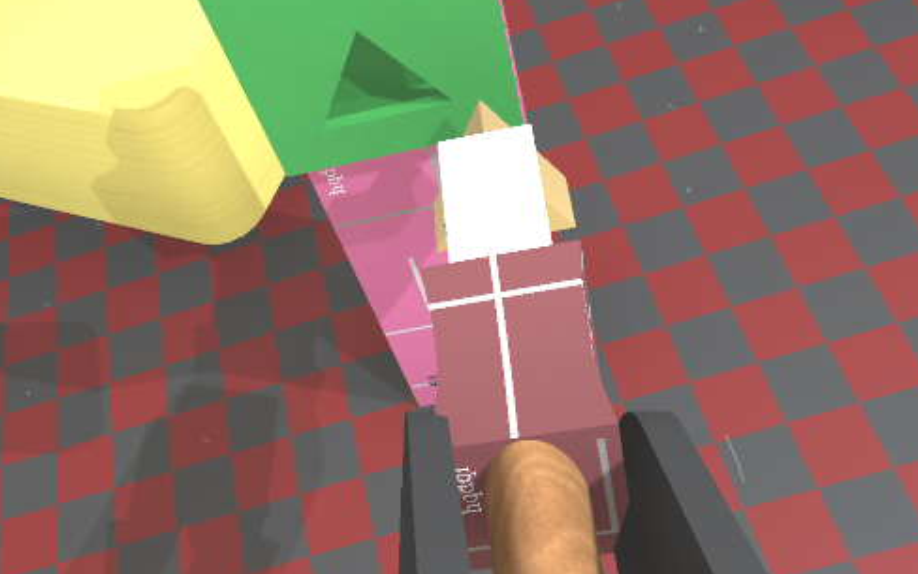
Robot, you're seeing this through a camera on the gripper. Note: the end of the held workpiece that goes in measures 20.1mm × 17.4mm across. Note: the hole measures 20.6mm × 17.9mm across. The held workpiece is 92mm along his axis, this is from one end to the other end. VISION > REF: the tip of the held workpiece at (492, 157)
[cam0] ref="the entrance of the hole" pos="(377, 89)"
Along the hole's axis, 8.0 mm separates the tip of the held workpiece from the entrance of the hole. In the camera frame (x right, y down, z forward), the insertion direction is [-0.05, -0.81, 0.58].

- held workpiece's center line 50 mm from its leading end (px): (529, 435)
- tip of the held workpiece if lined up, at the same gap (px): (380, 130)
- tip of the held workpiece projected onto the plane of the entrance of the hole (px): (485, 118)
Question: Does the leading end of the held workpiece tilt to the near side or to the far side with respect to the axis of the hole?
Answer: far side
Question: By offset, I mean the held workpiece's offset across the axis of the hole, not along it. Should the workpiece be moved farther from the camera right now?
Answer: No
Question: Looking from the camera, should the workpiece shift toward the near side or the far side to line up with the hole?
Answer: Near side
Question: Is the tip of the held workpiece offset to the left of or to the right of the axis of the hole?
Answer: right
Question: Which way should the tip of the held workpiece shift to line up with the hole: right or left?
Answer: left
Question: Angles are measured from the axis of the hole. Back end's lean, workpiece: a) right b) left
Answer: b
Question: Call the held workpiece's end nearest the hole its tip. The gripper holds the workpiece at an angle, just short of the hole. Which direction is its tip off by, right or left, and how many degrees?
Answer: Right, 1.6 degrees
